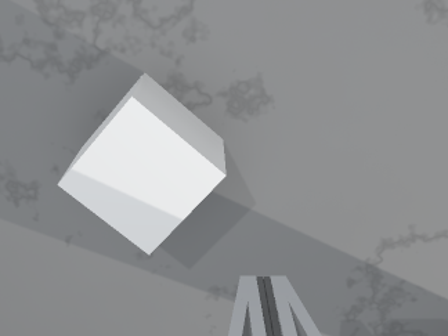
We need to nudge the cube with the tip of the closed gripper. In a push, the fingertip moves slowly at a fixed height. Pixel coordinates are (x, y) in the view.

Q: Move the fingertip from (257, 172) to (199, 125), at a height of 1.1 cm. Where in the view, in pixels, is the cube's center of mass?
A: (146, 160)

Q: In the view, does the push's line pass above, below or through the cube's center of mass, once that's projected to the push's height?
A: Above it

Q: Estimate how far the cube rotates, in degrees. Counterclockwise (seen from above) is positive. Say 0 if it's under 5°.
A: 31
